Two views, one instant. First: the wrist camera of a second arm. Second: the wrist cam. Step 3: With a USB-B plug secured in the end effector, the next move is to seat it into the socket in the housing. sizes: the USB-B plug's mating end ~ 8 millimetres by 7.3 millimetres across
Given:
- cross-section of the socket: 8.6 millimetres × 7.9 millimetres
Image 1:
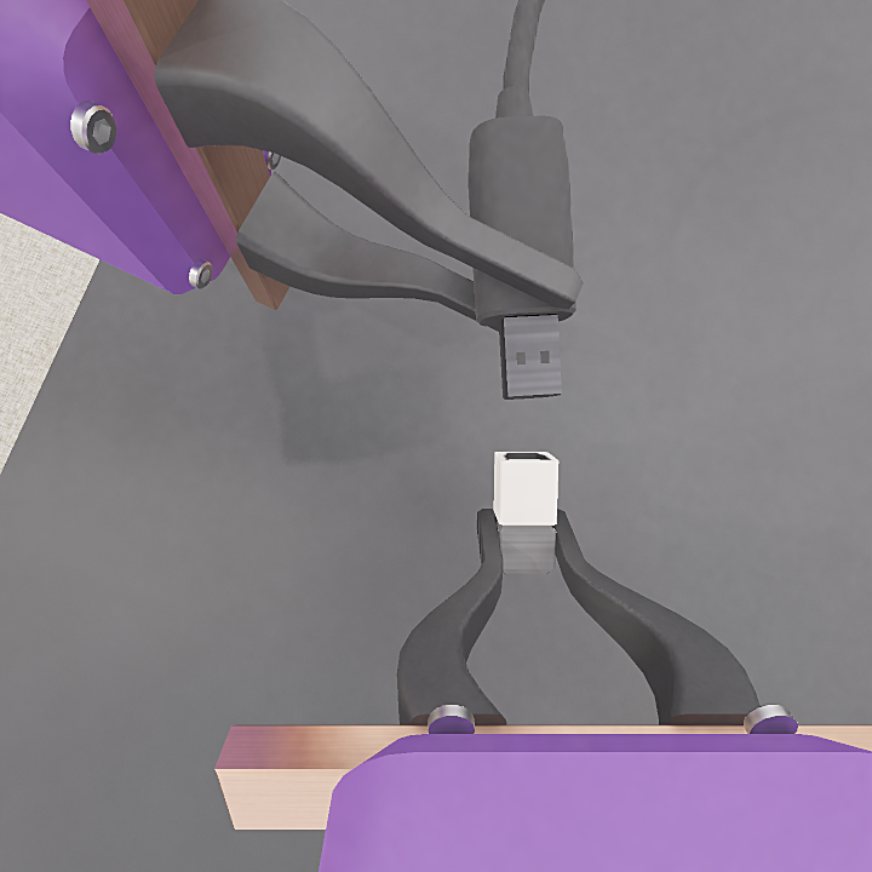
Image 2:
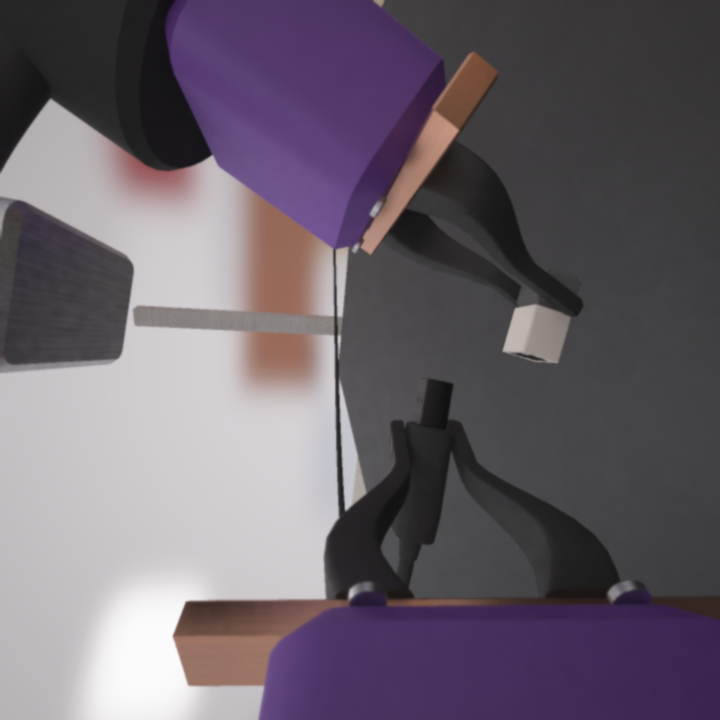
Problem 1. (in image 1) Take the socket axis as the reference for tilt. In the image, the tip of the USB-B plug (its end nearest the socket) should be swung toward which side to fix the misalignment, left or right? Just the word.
left

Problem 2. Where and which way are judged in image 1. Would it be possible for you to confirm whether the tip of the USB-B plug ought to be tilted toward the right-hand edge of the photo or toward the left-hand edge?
It ought to be tilted toward the left-hand edge.

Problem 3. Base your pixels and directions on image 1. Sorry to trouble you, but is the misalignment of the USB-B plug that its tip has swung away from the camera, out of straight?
No

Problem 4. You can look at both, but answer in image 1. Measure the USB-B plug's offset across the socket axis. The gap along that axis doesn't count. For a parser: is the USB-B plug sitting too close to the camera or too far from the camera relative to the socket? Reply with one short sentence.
It is too close to the camera.

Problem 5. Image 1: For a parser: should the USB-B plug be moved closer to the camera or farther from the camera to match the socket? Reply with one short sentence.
It should be moved farther from the camera.

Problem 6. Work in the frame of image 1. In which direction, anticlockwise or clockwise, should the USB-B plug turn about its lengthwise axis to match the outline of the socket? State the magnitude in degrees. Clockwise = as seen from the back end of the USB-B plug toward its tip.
clockwise, 2°
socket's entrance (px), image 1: x=525, y=456
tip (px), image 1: x=529, y=397
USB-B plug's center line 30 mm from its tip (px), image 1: x=518, y=200
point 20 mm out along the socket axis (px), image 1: x=527, y=359
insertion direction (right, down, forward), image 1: [0.00, 0.99, 0.14]
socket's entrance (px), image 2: x=529, y=356
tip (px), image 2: x=436, y=380
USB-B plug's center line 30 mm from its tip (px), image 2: x=418, y=495
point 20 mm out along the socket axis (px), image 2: x=509, y=425
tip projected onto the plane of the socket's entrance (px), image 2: x=451, y=329
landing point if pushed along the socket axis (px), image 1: x=527, y=485
